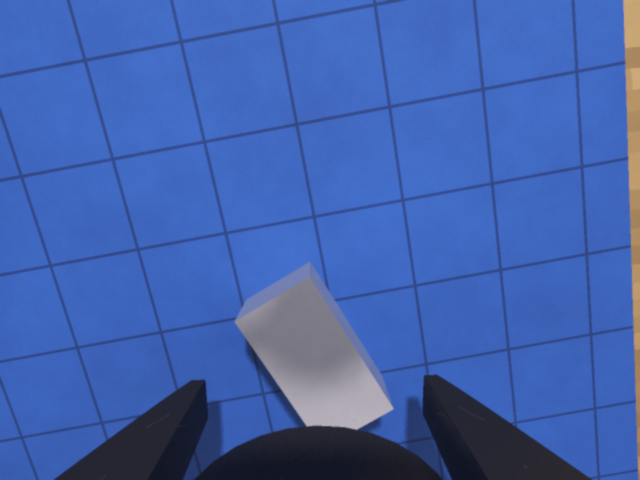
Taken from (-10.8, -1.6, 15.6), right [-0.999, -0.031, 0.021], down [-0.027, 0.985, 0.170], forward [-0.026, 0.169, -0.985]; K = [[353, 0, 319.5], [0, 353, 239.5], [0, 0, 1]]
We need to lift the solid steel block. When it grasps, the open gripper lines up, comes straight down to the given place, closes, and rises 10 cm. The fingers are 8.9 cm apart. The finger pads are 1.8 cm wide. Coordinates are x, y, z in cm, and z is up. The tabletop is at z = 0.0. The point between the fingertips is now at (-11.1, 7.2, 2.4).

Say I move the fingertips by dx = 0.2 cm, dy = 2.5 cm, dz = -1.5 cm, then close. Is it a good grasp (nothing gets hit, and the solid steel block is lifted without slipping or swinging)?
No
